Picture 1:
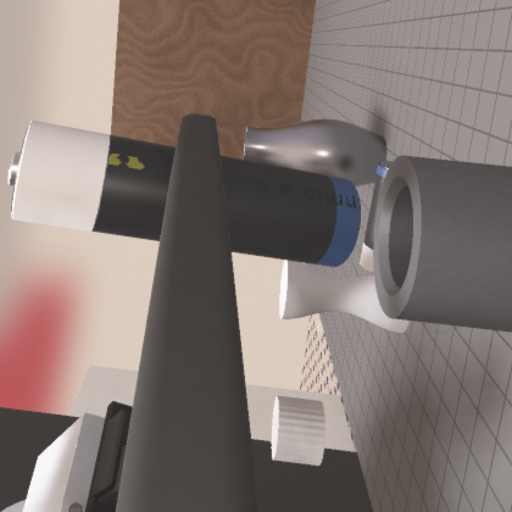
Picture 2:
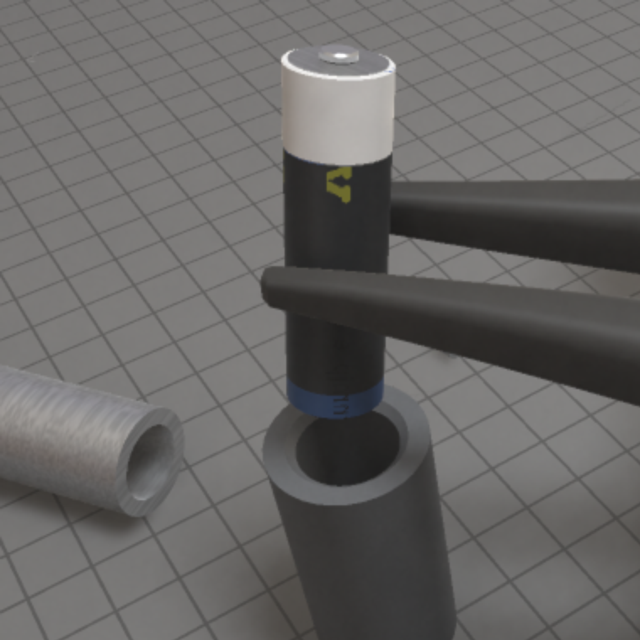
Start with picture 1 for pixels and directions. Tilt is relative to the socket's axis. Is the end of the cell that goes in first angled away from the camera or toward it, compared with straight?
away

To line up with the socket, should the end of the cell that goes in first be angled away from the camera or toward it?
toward

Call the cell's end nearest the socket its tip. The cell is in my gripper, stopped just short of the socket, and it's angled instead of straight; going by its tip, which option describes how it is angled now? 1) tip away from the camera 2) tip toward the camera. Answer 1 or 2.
1

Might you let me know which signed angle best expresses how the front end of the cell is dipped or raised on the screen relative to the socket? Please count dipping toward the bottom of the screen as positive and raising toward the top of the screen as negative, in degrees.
+3°

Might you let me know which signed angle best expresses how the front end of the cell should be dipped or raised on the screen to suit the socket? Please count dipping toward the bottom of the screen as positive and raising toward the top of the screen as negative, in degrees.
-3°

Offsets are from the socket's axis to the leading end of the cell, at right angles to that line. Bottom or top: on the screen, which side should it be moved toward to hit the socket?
bottom

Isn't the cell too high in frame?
Yes
